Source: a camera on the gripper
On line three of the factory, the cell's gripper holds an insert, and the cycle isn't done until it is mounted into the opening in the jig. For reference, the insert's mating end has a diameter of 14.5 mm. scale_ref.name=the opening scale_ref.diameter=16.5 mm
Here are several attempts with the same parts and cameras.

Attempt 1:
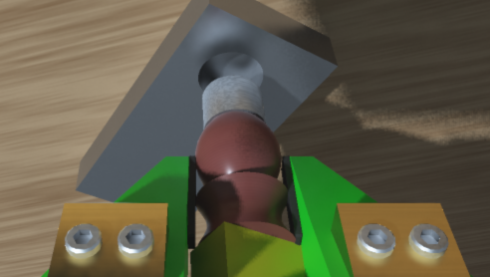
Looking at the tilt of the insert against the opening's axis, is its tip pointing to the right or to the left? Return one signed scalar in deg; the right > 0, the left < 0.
0

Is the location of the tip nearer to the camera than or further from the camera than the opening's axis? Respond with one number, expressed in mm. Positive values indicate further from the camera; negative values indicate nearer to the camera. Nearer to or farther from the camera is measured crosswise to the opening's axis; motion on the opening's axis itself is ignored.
0

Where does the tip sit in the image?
(231, 95)

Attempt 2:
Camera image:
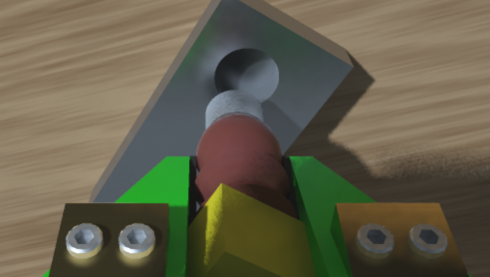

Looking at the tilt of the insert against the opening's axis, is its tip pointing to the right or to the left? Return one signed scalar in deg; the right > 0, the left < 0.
-1

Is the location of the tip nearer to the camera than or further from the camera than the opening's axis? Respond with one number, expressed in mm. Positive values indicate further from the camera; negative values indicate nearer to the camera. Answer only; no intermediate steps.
7

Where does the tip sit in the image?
(234, 114)

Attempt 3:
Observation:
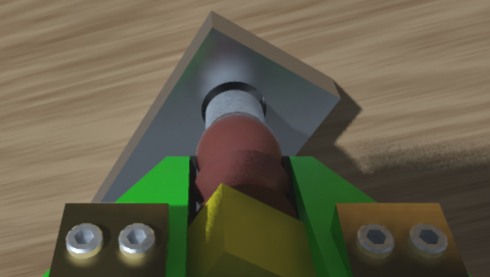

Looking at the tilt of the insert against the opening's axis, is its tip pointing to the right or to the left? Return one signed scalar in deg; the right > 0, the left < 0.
0

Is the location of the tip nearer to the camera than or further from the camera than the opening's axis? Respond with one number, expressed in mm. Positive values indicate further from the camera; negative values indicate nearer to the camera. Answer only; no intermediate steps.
0

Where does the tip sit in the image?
(234, 114)

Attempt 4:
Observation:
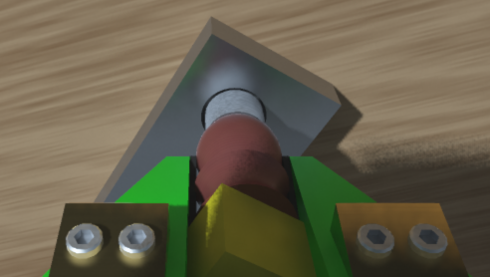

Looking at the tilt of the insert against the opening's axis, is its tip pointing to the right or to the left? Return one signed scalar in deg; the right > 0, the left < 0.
0

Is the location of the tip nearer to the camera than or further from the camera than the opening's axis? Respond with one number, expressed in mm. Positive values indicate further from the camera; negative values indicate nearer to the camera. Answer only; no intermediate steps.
-1

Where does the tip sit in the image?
(234, 114)

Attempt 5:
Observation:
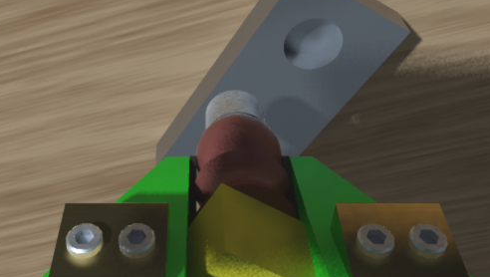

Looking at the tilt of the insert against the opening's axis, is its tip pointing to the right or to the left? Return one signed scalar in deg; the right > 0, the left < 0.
0

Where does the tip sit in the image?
(234, 114)

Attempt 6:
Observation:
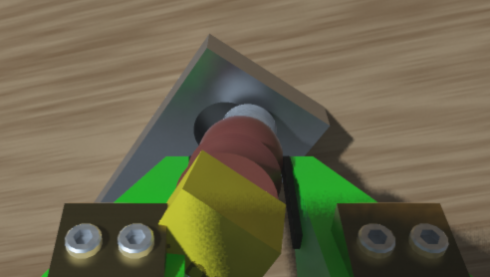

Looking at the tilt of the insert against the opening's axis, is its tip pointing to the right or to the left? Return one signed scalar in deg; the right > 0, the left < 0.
7

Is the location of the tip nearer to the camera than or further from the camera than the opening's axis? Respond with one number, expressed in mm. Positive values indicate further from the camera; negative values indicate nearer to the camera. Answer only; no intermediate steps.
-2

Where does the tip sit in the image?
(248, 130)

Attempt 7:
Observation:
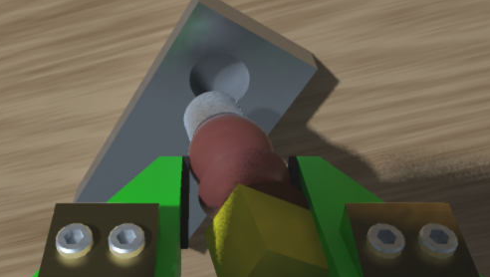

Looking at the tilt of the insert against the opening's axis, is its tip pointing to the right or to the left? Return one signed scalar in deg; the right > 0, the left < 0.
-12

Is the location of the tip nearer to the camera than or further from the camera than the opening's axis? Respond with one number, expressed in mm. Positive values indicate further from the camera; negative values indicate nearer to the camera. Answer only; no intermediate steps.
1

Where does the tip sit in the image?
(211, 115)

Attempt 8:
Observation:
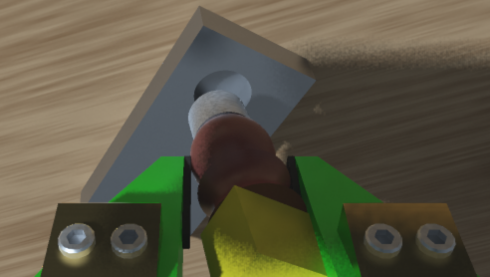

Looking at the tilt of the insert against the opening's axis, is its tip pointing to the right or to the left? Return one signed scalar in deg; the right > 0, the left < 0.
-5

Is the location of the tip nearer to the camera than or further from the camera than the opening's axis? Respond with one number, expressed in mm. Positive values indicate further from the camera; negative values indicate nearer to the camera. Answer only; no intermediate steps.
-8

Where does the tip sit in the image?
(216, 114)
